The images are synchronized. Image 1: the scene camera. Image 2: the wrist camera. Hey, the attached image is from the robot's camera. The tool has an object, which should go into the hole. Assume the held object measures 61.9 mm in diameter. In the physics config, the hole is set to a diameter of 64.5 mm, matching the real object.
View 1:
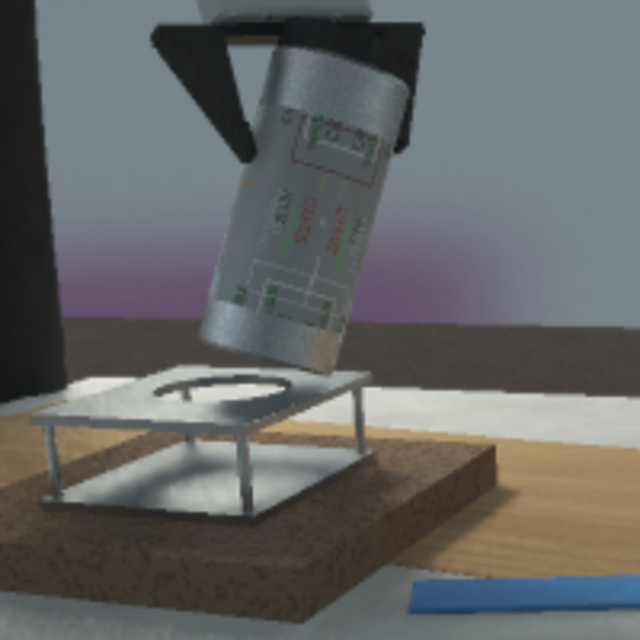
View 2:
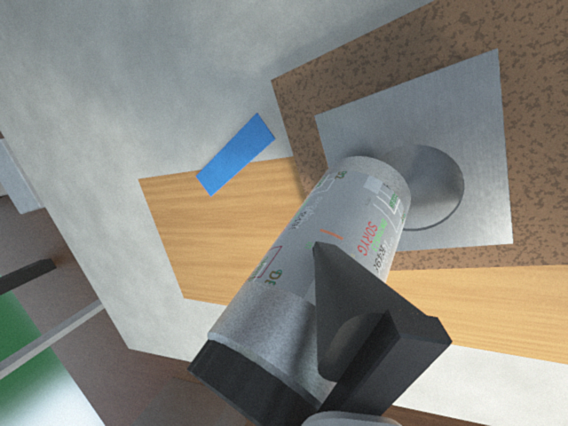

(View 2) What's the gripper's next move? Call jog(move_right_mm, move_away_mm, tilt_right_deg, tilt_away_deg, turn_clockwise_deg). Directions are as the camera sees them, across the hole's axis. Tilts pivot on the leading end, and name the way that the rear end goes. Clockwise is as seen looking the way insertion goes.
jog(29.7, -3.1, 6, -20, 0)
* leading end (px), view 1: [265, 359]
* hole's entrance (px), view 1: [222, 387]
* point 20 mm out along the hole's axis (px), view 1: [219, 344]
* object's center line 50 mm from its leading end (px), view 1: [294, 250]
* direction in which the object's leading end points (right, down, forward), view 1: [-0.27, 0.96, 0.10]
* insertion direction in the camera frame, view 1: [0.04, 0.96, 0.27]
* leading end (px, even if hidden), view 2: [363, 193]
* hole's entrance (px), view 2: [409, 190]
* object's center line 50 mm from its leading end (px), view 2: [338, 242]
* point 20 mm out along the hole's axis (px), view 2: [409, 199]
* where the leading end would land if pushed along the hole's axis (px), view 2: [366, 187]
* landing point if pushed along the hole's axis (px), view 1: [267, 393]
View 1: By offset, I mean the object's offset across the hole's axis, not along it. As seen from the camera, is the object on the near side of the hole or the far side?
near
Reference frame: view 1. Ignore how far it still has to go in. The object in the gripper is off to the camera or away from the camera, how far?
To the camera, 22.1 mm.
